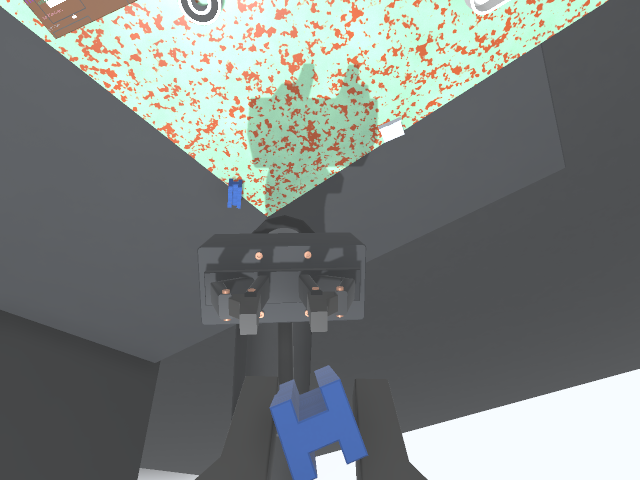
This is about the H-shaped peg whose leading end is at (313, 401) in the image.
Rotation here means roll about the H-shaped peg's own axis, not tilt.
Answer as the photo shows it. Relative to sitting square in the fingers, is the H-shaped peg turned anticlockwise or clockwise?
anticlockwise
